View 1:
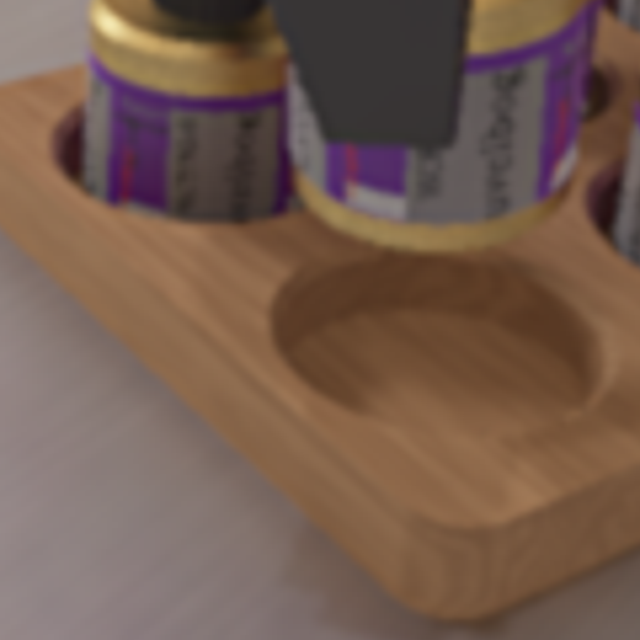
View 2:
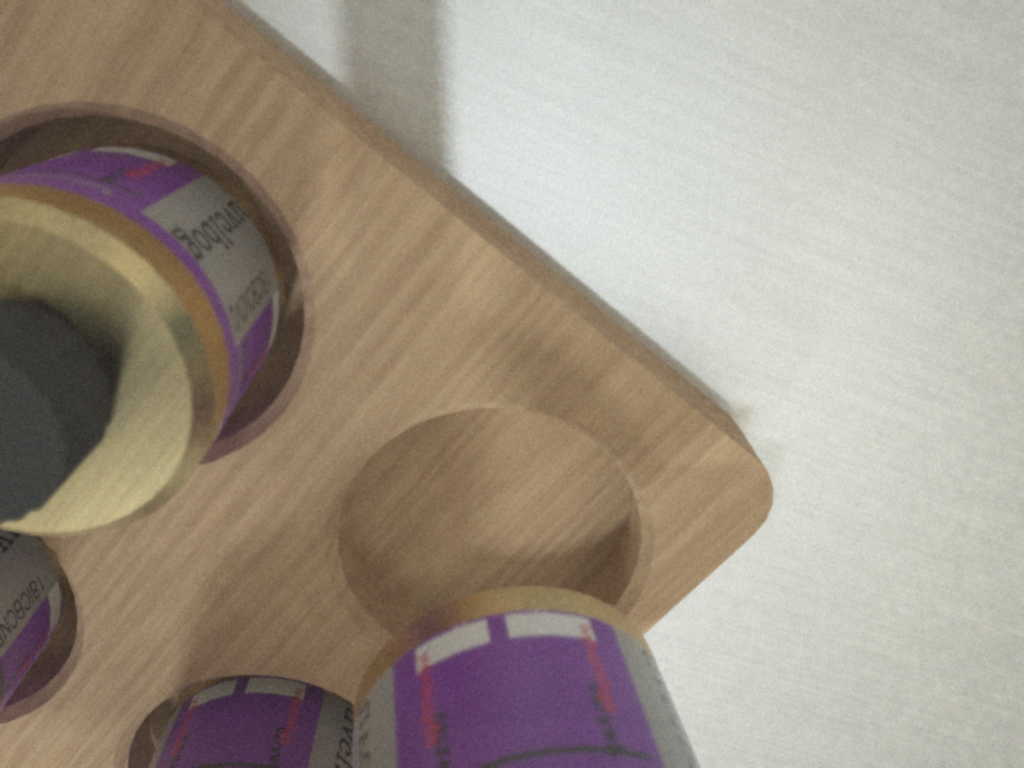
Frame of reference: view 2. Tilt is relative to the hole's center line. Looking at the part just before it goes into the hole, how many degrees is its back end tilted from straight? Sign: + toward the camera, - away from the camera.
-3.1°
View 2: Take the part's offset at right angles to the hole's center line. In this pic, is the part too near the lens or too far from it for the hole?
Too far
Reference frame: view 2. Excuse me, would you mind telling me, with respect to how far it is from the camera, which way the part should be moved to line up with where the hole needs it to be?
Nearer the camera
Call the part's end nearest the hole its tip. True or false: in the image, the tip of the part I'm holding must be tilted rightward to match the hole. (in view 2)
True
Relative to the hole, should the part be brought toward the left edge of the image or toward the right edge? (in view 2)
It should be brought toward the left edge.
